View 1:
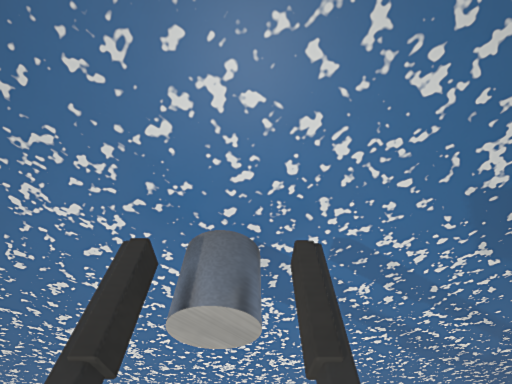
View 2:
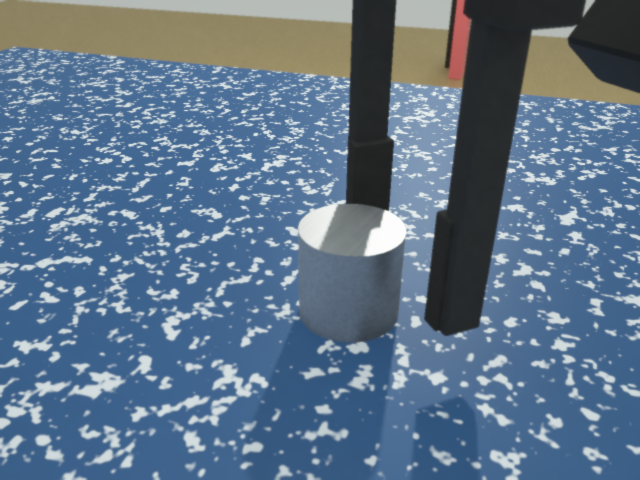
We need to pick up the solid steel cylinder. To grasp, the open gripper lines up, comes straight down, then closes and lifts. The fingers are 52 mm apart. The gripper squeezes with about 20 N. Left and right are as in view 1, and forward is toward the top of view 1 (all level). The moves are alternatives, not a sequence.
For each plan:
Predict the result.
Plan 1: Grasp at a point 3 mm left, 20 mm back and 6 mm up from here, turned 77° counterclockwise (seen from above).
It's held firmly, and lifts cleanly.
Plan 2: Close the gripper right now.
A finger catches its edge, and pushes it aside.
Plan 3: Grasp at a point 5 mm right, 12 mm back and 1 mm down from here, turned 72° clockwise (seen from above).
It's held firmly, and lifts cleanly.
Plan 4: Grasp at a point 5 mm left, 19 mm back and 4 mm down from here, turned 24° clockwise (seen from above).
It's held firmly, and lifts cleanly.
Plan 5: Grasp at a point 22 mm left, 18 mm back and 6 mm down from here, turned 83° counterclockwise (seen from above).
A finger catches its edge, and pushes it aside.
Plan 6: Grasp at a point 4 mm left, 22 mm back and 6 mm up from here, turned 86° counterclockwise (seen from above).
It's held firmly, and lifts cleanly.
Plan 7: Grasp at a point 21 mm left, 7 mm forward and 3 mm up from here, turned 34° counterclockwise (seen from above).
The fingers miss it, and close on air.
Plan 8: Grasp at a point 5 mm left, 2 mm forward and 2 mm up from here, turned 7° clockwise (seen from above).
It slips out as the fingers close.
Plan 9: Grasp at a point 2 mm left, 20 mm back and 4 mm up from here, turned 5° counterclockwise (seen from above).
It's held firmly, and lifts cleanly.
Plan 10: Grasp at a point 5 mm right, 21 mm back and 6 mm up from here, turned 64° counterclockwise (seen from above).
It's held firmly, and lifts cleanly.
